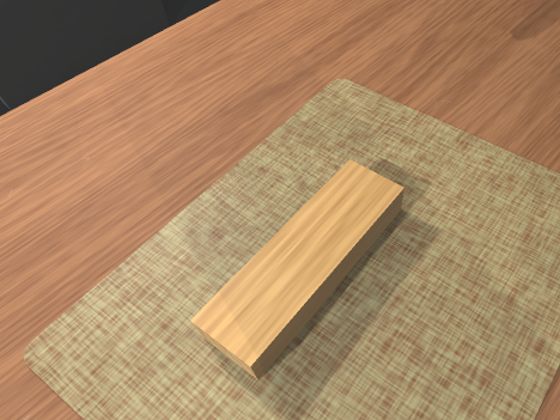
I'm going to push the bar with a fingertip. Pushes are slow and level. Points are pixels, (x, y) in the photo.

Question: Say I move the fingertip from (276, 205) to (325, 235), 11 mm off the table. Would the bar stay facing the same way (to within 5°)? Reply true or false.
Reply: false
